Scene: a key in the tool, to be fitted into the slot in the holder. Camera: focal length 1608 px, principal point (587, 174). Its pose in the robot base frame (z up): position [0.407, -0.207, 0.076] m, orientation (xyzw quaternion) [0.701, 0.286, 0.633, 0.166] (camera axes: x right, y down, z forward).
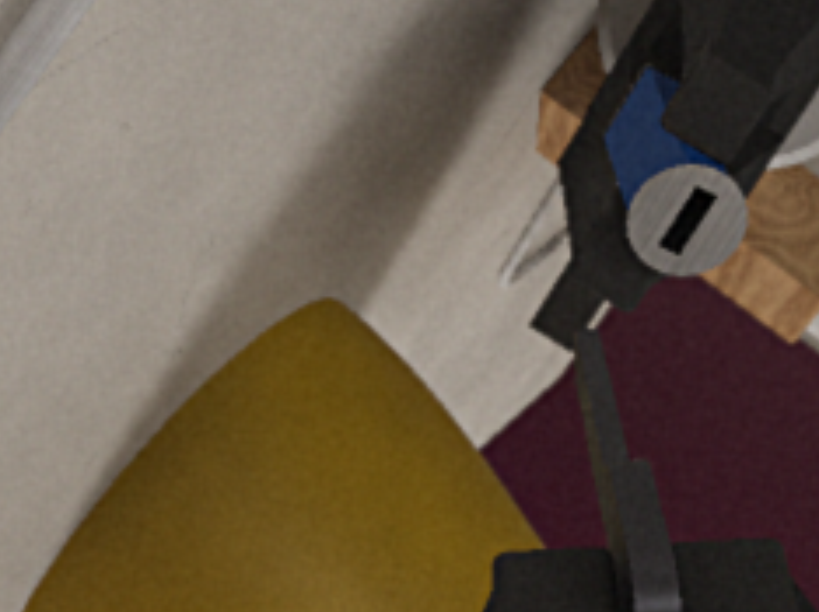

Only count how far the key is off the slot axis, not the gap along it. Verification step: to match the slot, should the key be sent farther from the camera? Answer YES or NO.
NO
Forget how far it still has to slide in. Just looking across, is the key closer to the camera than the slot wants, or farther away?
farther away
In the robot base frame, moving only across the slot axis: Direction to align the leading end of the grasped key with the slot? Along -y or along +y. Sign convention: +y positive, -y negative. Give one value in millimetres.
+13.4
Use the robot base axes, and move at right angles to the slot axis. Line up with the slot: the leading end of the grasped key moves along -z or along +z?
+z
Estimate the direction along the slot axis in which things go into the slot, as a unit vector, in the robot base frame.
[0.82, 0.36, -0.45]
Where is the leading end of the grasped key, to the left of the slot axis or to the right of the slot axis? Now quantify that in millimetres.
left, 14.8 mm
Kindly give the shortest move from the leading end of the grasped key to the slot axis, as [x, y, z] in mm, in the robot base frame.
[-2.1, 13.4, 6.7]
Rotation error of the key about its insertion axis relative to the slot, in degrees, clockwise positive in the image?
-32
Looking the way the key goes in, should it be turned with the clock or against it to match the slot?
With it
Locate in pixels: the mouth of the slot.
(687, 220)
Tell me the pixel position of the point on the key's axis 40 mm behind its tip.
(635, 584)
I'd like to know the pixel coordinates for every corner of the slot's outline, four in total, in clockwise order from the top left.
(696, 184), (718, 196), (679, 256), (657, 245)
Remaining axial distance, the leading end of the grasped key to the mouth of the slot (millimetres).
16.0 mm
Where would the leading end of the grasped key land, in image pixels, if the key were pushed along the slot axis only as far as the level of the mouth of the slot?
(569, 280)
